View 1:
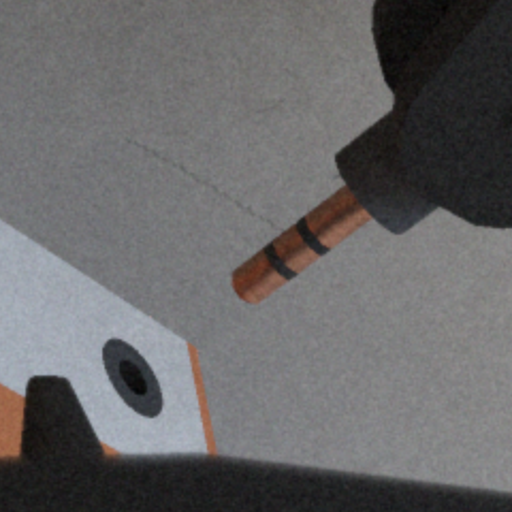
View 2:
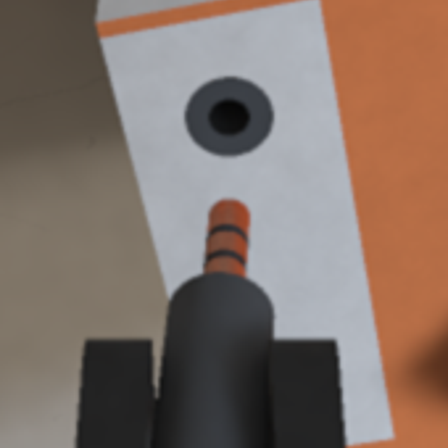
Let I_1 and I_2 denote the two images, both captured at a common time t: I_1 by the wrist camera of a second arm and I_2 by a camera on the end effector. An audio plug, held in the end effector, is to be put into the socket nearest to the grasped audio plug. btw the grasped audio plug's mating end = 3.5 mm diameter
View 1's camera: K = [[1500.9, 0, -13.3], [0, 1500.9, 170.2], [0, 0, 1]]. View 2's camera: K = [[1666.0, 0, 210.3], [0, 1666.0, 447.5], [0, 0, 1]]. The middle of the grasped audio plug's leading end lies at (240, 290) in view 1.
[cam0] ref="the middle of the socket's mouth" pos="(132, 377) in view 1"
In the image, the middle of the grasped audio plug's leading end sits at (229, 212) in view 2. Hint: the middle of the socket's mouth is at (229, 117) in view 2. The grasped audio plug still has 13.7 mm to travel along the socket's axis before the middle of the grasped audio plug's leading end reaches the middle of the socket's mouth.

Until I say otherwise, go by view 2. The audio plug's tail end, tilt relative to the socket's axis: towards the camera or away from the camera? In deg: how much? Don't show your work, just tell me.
Away, 3 degrees
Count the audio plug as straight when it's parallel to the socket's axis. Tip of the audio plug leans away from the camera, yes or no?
No
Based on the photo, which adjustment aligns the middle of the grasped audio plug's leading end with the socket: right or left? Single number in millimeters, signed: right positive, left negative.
0.1
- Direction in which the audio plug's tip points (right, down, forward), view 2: [0.06, -0.67, 0.74]
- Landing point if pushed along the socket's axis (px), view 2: (228, 131)
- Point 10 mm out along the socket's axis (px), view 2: (230, 174)
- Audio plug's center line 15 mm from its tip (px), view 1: (379, 185)
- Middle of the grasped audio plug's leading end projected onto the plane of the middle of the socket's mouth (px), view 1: (121, 368)
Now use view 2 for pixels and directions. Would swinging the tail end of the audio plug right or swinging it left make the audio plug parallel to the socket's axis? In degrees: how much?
Right, 3 degrees
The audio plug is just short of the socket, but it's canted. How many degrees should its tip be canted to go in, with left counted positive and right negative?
+3°
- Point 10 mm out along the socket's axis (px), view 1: (218, 322)
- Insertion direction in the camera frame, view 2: [0.00, -0.64, 0.77]
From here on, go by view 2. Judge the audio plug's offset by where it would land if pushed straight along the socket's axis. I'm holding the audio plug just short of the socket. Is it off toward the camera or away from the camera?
It's off away from the camera.
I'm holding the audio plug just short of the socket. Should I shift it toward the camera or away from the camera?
I should shift it toward the camera.
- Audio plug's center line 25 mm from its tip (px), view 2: (212, 408)
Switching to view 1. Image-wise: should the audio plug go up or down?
Down
